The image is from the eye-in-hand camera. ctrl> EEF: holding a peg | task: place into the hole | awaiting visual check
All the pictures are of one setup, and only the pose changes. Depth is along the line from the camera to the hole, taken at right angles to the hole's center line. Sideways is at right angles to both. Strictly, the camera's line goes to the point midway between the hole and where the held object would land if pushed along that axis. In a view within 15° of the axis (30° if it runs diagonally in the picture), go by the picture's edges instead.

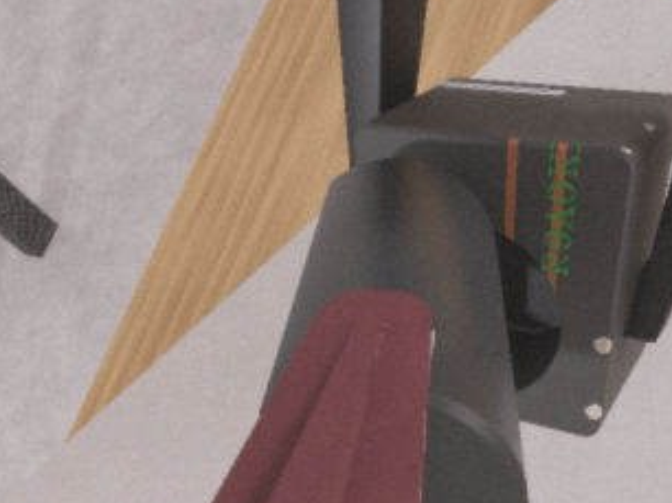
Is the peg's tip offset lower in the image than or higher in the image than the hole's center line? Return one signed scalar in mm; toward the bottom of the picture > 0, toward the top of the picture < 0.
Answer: -19.3
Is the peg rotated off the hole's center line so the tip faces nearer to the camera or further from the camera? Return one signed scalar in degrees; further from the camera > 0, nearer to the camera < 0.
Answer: +18
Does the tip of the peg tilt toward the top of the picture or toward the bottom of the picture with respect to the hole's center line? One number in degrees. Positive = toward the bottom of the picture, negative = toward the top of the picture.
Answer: -19
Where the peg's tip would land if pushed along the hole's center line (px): (418, 241)
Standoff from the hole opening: 9.1 mm

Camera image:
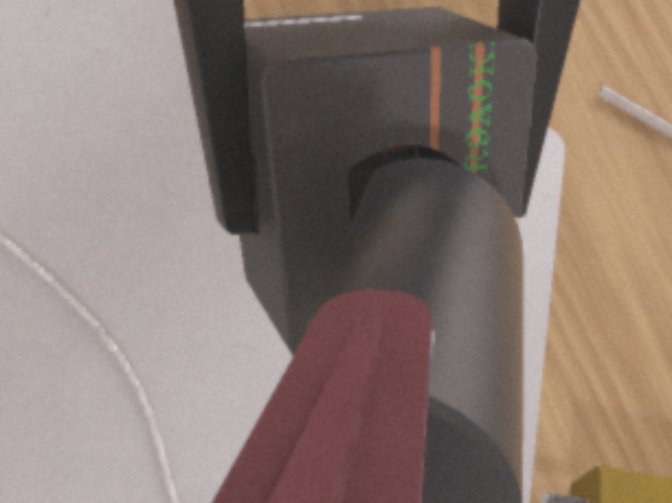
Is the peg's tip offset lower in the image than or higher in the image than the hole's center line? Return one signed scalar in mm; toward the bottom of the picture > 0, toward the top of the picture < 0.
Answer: -0.9
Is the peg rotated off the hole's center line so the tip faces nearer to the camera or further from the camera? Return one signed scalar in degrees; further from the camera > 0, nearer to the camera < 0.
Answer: +21
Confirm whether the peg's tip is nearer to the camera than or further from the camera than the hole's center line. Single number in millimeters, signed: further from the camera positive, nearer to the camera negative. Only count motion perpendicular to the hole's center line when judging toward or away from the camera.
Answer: -2.3
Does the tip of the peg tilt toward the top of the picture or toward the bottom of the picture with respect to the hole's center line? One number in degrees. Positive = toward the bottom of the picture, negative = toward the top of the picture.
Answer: -21
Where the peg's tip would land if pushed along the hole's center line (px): (396, 231)
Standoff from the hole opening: 14.7 mm

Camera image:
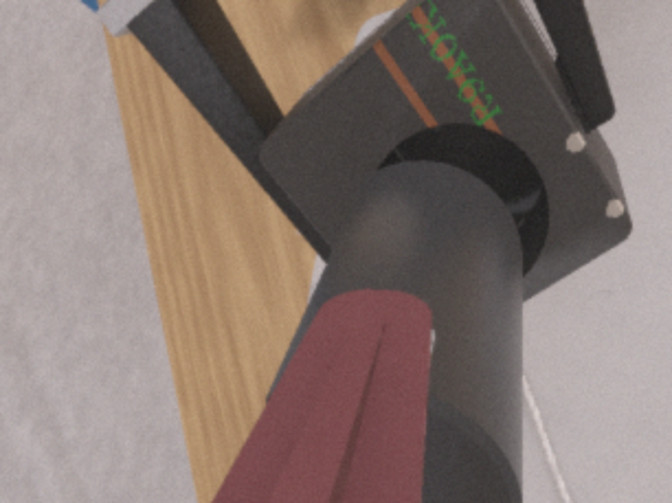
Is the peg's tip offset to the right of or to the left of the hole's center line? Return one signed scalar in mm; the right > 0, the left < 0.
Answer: -5.1
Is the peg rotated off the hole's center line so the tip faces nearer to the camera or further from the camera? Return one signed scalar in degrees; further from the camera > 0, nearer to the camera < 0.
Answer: 0
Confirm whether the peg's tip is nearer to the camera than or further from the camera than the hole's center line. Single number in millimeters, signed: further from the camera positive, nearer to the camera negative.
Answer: +2.7
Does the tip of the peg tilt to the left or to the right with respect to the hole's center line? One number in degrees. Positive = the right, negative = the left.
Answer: 0
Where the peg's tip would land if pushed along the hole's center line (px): (431, 228)
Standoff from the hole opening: 16.5 mm

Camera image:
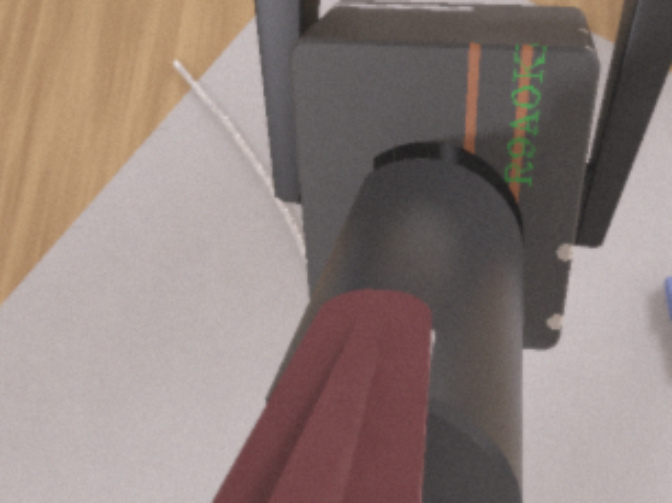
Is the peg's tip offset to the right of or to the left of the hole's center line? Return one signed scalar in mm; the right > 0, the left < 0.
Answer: 0.0
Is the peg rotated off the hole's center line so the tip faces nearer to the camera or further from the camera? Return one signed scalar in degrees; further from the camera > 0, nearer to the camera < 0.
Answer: 0
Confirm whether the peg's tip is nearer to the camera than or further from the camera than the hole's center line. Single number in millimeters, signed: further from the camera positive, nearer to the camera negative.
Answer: 0.0
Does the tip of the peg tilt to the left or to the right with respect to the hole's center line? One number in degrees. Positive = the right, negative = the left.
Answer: 0
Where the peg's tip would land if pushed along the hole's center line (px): (428, 241)
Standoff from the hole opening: 8.5 mm

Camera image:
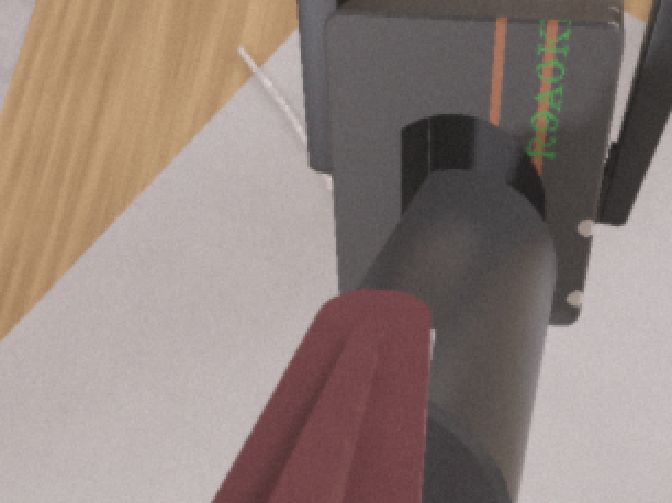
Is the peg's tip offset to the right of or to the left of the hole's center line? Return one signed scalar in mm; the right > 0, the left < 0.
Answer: +5.2
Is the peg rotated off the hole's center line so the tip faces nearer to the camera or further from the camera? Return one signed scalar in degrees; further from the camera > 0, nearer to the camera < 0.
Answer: +1
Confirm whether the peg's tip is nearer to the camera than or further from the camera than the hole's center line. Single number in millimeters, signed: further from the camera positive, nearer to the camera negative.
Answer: +3.2
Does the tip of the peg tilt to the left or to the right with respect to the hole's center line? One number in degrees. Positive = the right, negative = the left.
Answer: +1
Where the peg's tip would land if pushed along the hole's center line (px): (469, 235)
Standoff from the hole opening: 17.2 mm

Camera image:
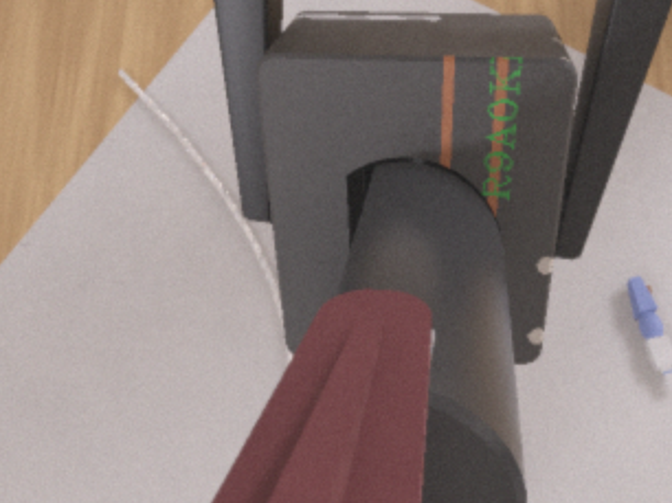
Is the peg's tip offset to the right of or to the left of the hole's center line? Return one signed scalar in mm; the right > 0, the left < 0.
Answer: +0.1
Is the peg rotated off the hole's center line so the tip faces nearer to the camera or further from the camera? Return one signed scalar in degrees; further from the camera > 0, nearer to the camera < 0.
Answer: +1
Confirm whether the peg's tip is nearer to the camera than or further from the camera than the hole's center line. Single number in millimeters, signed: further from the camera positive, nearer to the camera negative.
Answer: 0.0
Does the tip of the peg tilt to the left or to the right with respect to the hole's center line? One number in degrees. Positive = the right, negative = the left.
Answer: +1
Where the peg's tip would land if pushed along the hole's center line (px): (405, 258)
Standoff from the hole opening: 1.5 mm

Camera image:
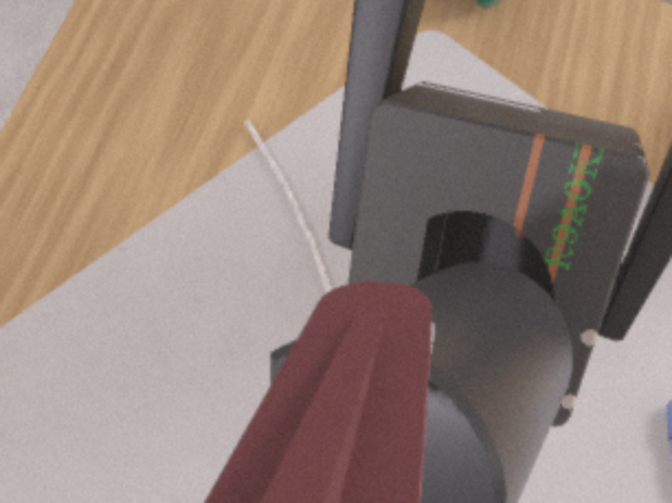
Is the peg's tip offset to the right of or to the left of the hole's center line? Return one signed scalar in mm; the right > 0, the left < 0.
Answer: +7.2
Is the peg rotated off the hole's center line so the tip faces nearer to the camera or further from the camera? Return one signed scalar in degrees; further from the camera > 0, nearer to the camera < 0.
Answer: +7
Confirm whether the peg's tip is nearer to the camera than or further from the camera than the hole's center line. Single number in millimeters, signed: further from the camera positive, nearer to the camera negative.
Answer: +5.6
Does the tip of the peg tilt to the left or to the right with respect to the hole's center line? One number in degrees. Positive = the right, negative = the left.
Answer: +8
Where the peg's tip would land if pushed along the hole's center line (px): (485, 337)
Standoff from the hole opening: 12.2 mm

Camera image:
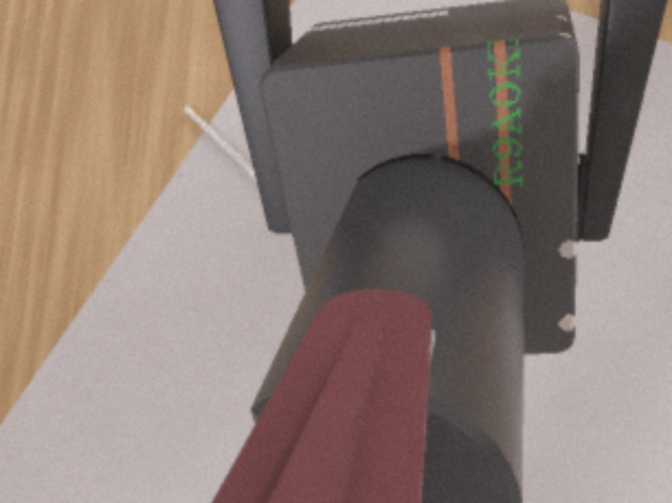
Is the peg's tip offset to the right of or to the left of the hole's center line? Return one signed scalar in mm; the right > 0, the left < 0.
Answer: +0.1
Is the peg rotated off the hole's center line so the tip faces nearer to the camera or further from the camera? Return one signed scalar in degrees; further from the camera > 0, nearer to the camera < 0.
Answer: 0
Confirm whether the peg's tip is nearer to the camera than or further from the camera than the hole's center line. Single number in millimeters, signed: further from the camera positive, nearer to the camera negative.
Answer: 0.0
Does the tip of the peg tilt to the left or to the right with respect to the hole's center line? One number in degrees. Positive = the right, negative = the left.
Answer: 0
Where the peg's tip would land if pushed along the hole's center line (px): (425, 255)
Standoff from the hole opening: 1.4 mm
